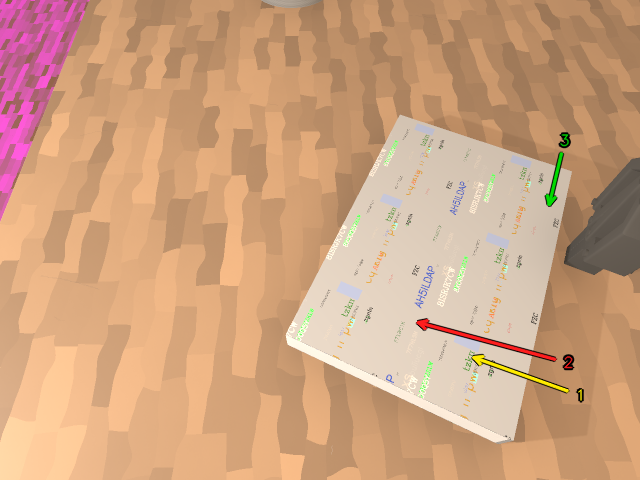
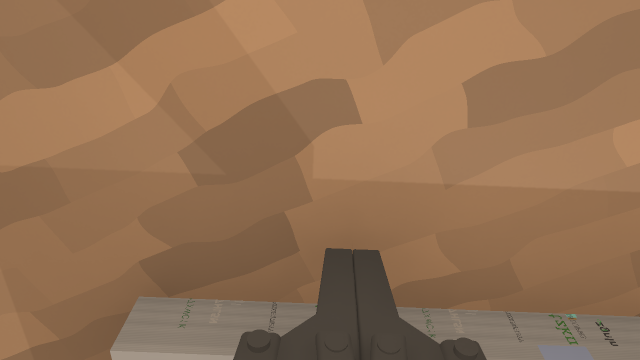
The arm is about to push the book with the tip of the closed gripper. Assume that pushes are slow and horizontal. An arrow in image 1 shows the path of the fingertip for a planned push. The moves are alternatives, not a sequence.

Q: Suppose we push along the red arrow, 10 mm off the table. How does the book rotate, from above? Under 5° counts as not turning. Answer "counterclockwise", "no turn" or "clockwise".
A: clockwise

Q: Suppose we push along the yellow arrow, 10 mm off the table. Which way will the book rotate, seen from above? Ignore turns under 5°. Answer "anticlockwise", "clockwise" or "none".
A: clockwise
